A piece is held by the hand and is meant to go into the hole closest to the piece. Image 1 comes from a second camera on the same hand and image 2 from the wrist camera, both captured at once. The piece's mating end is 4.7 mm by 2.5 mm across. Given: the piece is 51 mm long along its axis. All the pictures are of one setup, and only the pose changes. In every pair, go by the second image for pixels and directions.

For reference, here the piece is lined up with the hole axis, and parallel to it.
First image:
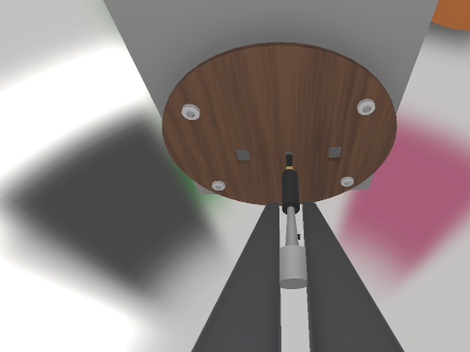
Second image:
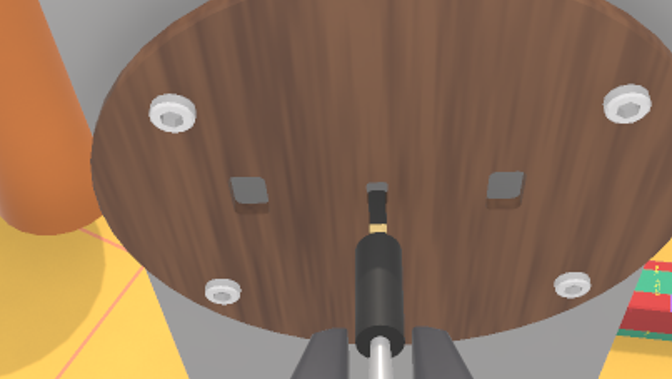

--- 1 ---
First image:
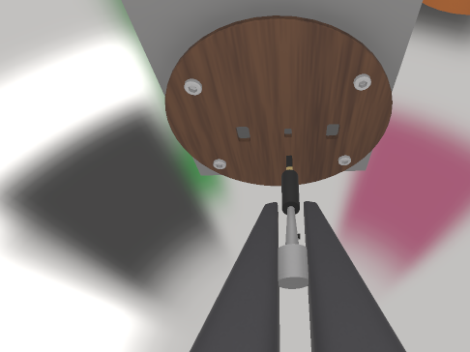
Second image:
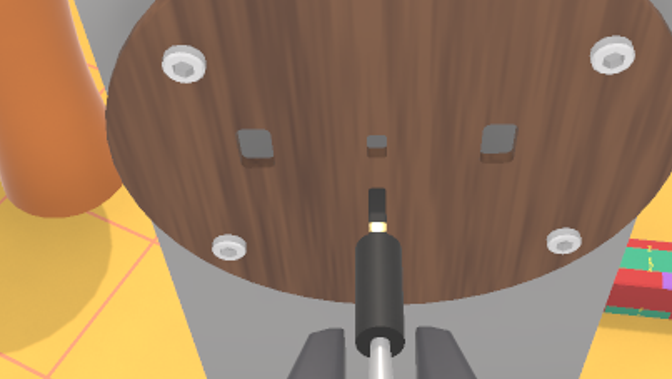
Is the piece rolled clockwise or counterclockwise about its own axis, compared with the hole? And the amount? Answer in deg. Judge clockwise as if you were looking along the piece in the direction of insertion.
0.0°

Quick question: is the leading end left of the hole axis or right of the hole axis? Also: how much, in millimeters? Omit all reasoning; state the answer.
Left, 0.1 mm

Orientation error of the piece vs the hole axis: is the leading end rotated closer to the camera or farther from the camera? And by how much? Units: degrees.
Closer, 2.5°

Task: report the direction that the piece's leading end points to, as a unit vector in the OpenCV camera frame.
[-0.01, -0.85, 0.53]

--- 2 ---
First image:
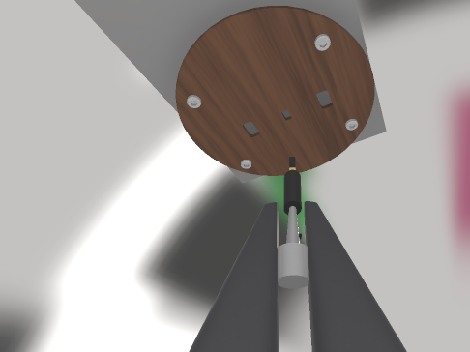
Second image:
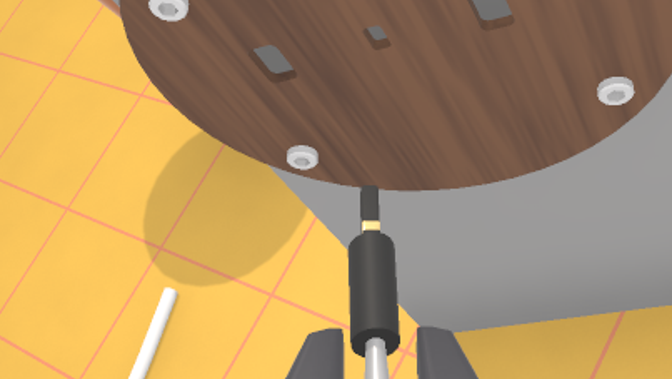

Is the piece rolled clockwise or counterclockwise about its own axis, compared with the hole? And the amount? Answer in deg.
Clockwise, 25.5°

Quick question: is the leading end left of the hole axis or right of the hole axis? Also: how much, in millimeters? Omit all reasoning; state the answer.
0.0 mm

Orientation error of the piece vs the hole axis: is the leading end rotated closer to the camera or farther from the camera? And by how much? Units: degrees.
Farther, 1.9°

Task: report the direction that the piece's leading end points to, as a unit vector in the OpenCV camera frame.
[-0.04, -0.87, 0.50]

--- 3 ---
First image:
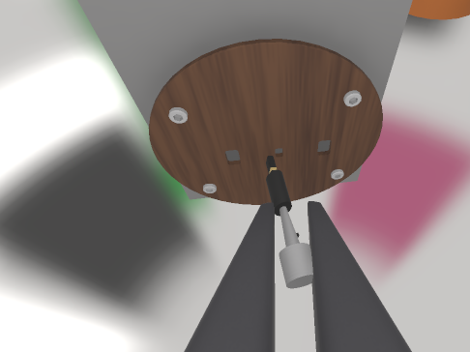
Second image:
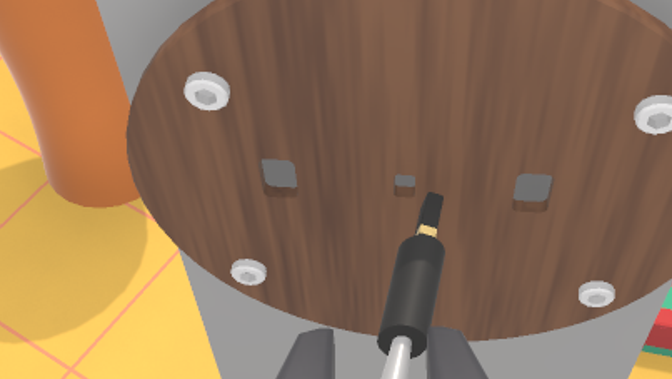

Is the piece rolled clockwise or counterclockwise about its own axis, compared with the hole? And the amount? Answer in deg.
Clockwise, 13.2°

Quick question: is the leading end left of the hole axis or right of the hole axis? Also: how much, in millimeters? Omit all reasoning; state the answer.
Right, 4.2 mm

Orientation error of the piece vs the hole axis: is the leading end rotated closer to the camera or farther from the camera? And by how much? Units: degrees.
0.0°

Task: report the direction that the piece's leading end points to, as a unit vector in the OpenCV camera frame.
[0.20, -0.82, 0.54]

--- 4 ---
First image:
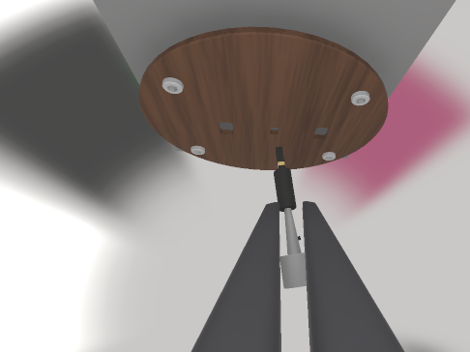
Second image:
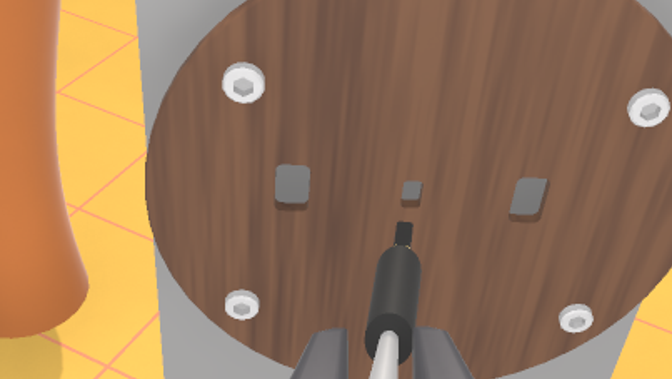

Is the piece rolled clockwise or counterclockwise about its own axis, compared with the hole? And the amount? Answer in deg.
Counterclockwise, 2.2°

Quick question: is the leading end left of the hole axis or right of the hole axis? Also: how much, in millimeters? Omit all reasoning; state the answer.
Left, 1.8 mm

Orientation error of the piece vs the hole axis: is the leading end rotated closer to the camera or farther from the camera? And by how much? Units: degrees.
Farther, 5.2°

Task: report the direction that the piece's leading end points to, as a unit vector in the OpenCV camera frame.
[0.11, -0.61, 0.78]

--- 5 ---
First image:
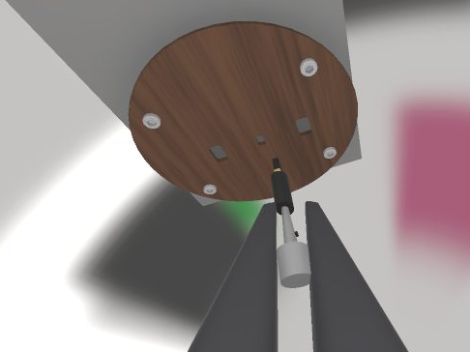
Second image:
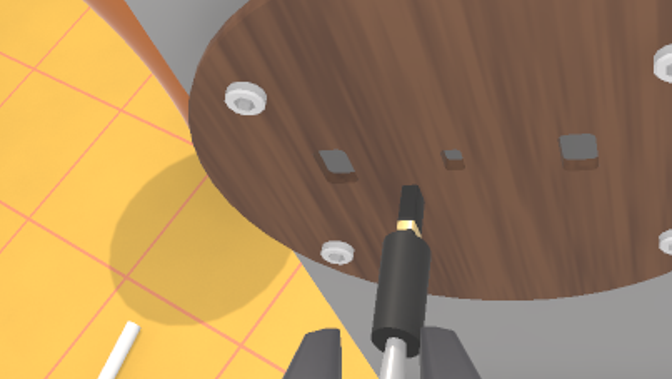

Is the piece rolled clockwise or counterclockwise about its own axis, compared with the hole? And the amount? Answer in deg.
Clockwise, 0.2°

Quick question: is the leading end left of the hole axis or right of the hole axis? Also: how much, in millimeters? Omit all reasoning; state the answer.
Left, 5.3 mm

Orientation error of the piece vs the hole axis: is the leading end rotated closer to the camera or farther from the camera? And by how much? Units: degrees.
0.0°

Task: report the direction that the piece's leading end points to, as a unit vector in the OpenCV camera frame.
[0.12, -0.87, 0.48]
